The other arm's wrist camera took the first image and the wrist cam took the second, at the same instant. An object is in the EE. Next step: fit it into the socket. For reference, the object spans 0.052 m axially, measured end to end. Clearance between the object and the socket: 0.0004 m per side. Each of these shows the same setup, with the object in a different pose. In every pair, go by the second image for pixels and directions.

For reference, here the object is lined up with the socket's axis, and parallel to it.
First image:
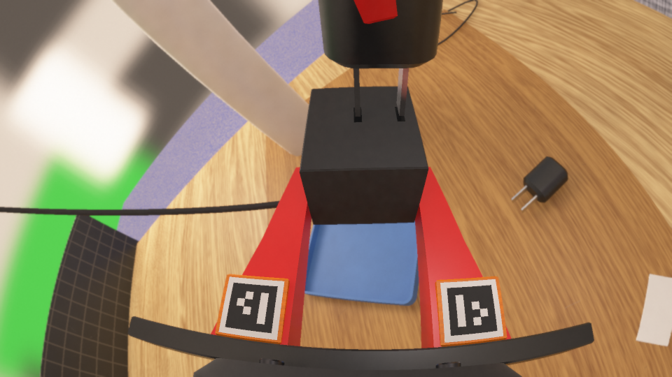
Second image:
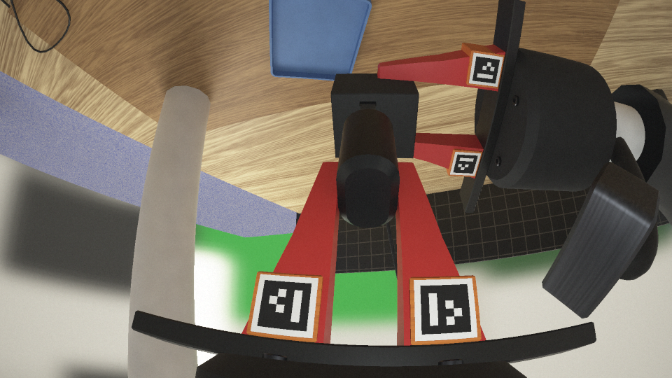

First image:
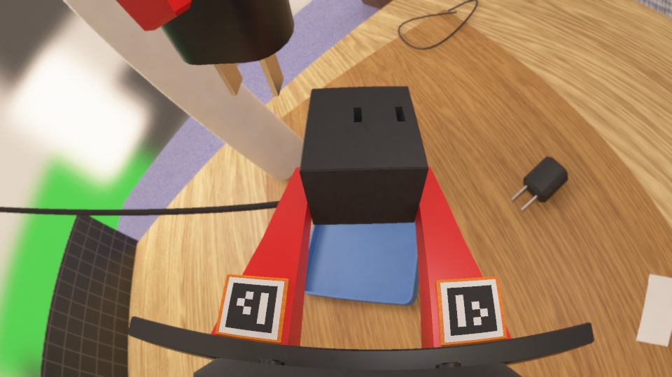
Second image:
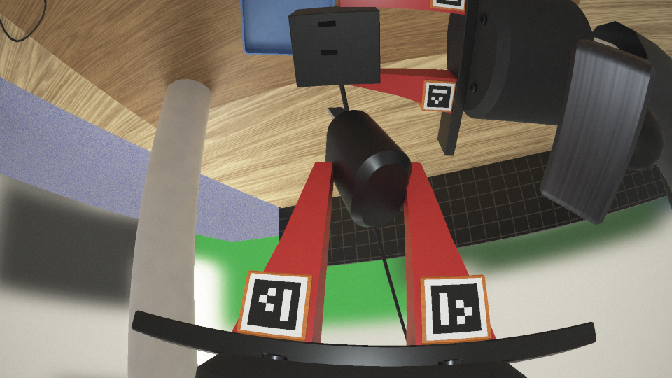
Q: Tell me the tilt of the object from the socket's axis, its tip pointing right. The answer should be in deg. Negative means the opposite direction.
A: -18

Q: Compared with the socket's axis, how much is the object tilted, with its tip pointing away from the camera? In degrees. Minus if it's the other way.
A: 4

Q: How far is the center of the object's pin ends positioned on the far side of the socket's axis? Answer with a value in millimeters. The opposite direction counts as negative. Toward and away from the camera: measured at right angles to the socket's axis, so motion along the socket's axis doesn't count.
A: 33

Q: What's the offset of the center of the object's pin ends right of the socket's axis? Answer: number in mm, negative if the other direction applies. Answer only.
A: 6
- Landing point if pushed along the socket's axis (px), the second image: [334, 110]

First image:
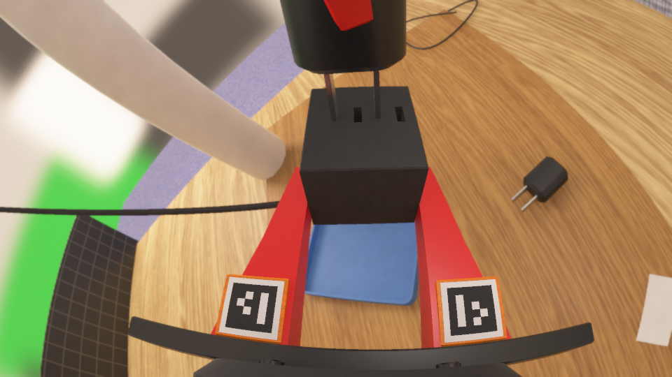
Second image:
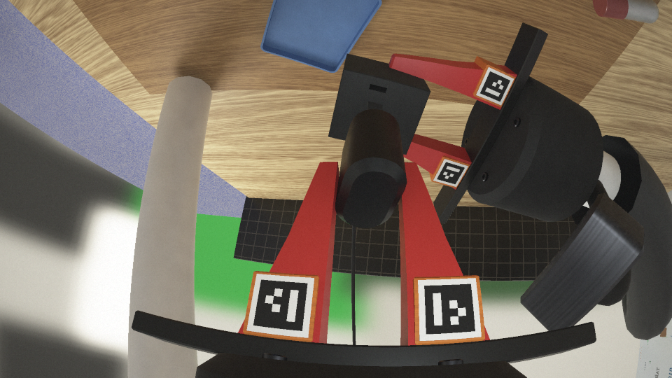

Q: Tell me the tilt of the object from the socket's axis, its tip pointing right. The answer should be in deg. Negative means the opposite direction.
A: 1

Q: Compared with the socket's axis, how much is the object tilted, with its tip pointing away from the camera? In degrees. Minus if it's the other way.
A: -3

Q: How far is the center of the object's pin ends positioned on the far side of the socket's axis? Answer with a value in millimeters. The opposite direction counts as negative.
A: 6

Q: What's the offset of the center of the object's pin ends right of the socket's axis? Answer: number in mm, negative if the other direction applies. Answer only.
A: -2
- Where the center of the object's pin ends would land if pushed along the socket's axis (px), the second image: [370, 116]
